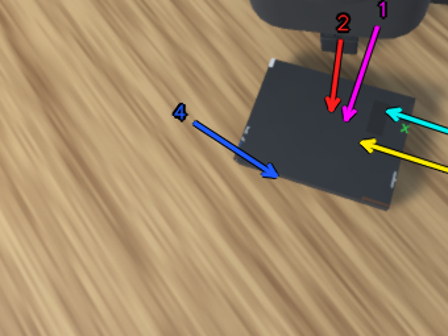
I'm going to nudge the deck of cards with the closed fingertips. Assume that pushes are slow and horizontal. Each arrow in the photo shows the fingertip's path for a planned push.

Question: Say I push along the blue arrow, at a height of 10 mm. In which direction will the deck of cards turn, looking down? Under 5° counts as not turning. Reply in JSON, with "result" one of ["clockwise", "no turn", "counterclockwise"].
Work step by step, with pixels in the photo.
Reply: The push goes from (195, 123) to (275, 175).
In the photo, it goes mostly right.
The center of mass is at (326, 131).
The push's line passes below the center of mass.
Pushing right, below the center of mass, turns it counterclockwise.
Answer: {"result": "counterclockwise"}
